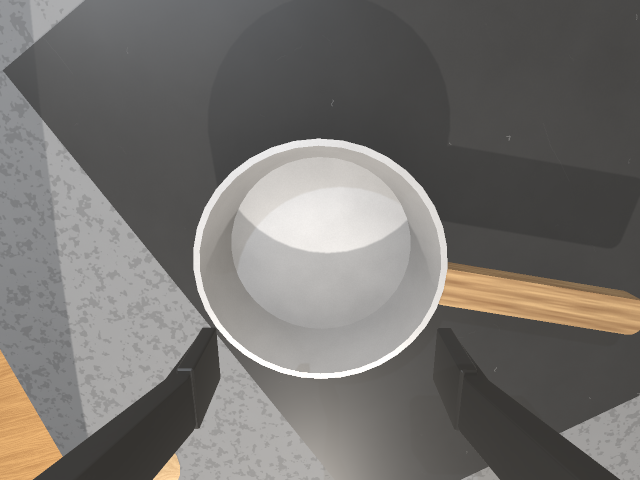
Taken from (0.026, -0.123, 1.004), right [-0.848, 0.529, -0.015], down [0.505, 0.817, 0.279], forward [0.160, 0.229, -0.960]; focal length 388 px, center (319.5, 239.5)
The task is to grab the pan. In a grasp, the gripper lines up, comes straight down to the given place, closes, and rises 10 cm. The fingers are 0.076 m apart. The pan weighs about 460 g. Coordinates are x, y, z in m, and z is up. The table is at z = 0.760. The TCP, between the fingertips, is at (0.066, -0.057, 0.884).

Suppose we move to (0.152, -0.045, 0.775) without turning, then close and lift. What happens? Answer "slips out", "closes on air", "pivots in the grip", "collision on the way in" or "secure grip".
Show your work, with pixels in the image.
Open fingertips: (168, 334) and (282, 334)
Their height above the table: 0.015 m
Way in: a finger hits the pan at (282, 367).
Answer: collision on the way in
